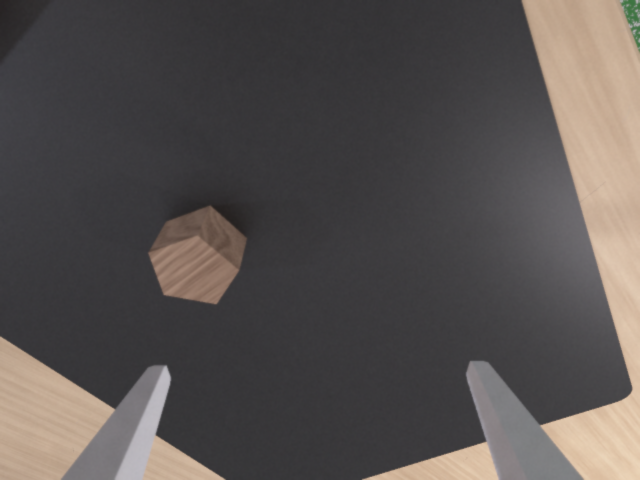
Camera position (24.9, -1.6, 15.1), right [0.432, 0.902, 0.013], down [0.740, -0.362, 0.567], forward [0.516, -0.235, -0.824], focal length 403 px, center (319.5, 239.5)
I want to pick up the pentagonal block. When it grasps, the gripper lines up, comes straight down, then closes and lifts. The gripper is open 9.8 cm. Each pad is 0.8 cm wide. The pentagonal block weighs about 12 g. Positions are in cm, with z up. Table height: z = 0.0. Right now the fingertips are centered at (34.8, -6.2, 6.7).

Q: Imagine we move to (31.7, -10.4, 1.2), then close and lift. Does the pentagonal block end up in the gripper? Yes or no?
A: Yes

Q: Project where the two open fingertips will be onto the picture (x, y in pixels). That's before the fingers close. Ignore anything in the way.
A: (79, 249) and (311, 246)

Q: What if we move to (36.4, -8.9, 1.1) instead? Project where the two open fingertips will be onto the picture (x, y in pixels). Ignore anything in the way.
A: (177, 308) and (383, 306)

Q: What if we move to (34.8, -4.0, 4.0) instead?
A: (238, 293) and (504, 290)

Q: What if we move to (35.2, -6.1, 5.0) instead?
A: (192, 338) and (460, 334)
